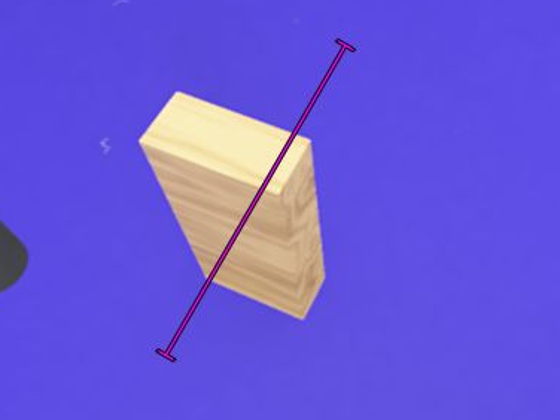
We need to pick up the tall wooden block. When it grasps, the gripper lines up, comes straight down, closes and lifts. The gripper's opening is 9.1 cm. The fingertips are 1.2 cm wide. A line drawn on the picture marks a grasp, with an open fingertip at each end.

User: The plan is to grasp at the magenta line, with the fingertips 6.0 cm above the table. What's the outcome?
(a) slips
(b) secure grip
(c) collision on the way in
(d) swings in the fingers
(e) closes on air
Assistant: b
